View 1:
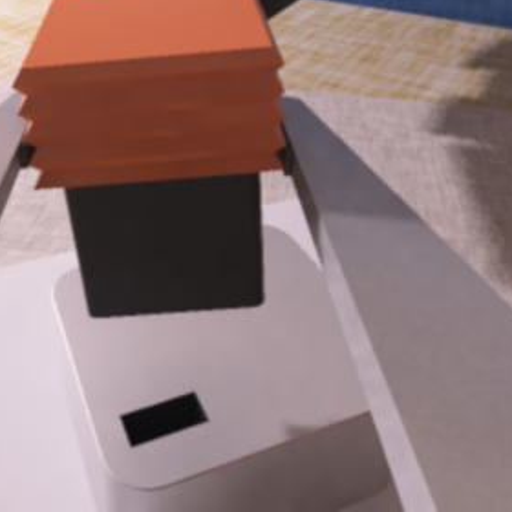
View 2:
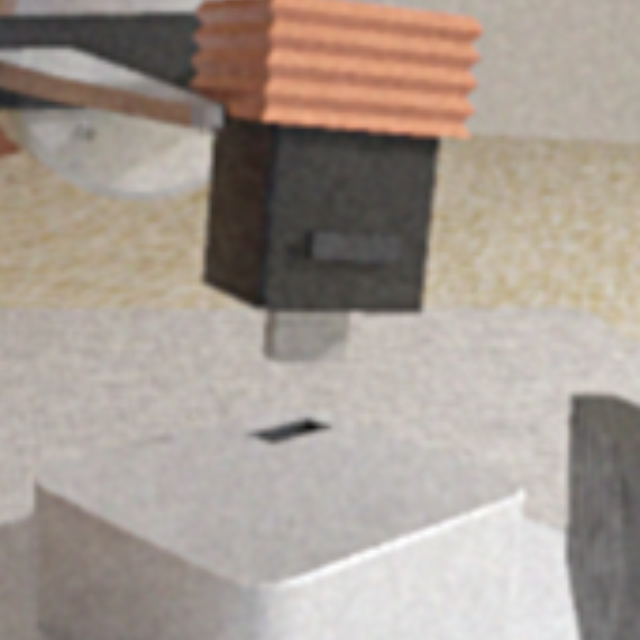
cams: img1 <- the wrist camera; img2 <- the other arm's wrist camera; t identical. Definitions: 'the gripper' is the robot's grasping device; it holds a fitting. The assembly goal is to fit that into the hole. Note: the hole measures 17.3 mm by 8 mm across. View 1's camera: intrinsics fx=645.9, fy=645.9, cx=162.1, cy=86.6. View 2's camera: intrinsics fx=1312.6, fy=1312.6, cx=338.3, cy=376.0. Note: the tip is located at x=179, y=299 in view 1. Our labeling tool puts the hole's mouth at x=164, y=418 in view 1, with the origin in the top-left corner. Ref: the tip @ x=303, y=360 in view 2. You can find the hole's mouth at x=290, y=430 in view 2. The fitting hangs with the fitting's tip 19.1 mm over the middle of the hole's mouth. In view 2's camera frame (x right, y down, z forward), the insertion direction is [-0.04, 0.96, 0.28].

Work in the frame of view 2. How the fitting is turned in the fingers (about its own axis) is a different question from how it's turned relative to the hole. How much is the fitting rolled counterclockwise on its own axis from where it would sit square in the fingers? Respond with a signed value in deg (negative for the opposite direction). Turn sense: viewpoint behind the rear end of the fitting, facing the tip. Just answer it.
1
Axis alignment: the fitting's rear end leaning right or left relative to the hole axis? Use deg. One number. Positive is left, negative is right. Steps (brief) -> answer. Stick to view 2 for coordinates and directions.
Tip at x=303, y=360
50 mm back along its center line: x=327, y=96
If it were straight, that would be at x=311, y=96
The difference has a component of 15.8 px right
At about 5.45 px/mm, that's 15.8 / 5.45 = 2.9 mm
Its rear end leans asin(2.9 / 50) = 3° that way, so its tip points left
So: -3
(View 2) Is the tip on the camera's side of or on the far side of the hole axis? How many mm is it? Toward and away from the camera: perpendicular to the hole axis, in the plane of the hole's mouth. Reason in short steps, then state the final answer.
View 2: tip at x=303, y=360, hole at x=290, y=430
View 1: tip at x=179, y=299, hole at x=164, y=418
Let g be the gap along the axis, d the offset away from view 2's camera, and s the offset to the right in view 2
s ≈ 2.3 mm
In view 2 it looks 13.5 mm out along the axis: 0.95 g + 0.32 d = 13.5
In view 1 it looks 23.1 mm out along the axis: 0.63 g - 0.71 d + 0.31 s = 23.1
Solving: g = 19.1 mm, d = -14.6 mm
So: camera's side, 14.6 mm
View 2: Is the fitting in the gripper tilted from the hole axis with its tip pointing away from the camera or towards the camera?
towards
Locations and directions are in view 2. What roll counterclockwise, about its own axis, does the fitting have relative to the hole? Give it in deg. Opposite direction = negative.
-20
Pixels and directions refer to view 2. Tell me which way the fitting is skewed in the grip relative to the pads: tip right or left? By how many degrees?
left, 7°
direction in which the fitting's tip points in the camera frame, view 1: [0.09, 0.89, 0.44]
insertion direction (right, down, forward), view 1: [0.01, 0.91, 0.40]
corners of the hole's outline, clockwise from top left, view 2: x=246, y=434, x=307, y=418, x=333, y=427, x=272, y=444
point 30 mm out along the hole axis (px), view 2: x=294, y=289
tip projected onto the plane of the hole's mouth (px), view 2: x=301, y=454
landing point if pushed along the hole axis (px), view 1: x=179, y=364
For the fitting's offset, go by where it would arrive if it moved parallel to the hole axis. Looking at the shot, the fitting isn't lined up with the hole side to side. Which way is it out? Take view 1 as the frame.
Right
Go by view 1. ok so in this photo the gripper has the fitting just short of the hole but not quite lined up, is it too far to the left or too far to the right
too far to the right
